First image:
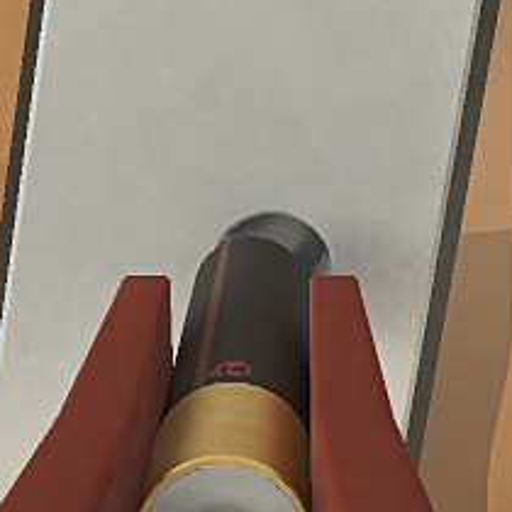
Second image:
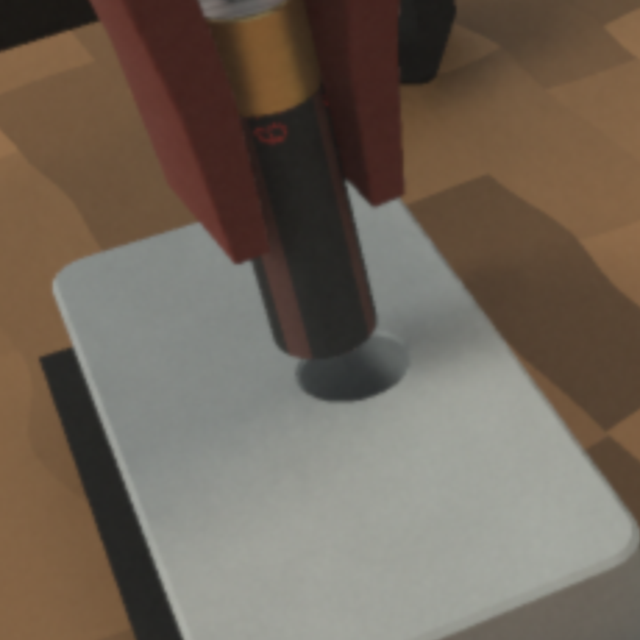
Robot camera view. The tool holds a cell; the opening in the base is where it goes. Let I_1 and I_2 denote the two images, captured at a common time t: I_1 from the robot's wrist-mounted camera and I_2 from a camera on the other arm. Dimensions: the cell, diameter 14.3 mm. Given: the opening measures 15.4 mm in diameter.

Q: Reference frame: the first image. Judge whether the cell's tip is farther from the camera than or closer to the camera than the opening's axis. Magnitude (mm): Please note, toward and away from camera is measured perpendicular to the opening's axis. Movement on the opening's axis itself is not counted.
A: 0 mm

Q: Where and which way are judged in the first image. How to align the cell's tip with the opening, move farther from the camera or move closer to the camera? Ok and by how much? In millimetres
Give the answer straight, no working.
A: 0 mm

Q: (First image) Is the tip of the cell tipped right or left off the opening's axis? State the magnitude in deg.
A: 0°

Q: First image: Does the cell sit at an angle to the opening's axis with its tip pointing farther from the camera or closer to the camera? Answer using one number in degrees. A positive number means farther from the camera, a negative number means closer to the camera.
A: 0

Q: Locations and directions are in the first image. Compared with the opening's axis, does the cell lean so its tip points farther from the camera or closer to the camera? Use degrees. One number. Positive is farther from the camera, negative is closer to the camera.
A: 0
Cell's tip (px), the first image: (251, 291)
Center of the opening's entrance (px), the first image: (273, 272)
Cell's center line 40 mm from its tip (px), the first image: (230, 473)
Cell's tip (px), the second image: (326, 329)
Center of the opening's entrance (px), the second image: (354, 365)
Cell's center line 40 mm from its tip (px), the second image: (258, 68)
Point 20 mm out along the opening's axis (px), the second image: (324, 247)
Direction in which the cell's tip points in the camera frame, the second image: [0.06, 0.76, 0.65]
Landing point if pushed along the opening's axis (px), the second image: (337, 370)
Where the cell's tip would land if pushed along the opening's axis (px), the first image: (254, 269)
